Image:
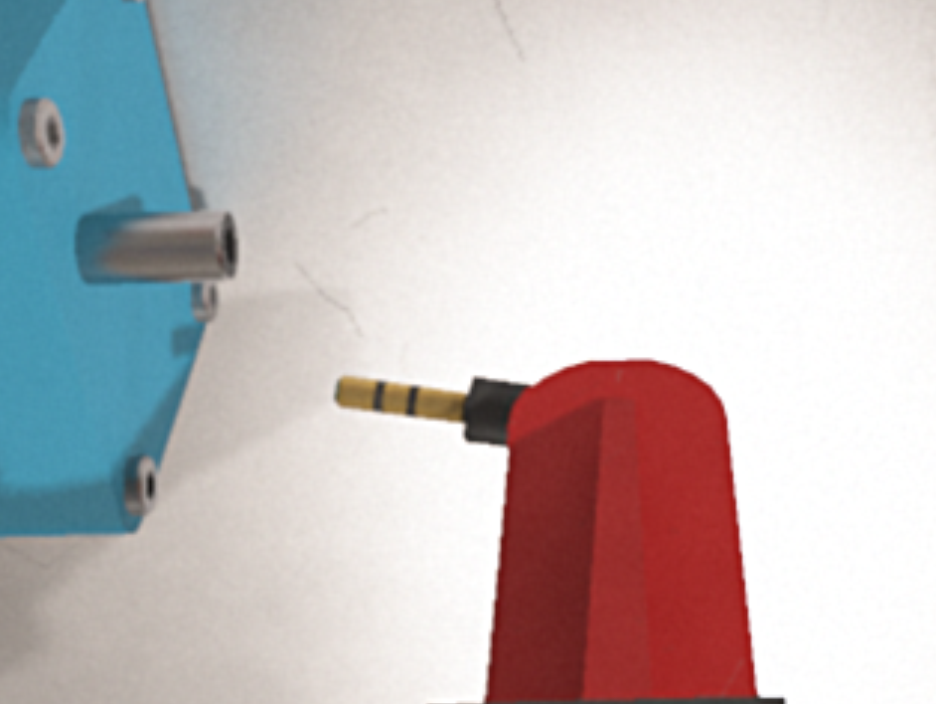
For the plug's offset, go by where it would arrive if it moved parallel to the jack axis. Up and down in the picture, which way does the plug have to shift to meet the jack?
Up
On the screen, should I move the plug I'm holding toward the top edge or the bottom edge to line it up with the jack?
top
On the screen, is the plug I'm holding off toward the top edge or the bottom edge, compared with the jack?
bottom
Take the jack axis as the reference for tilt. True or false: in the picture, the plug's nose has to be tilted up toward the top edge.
False
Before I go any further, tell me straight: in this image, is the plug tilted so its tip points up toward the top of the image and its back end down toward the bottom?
Yes
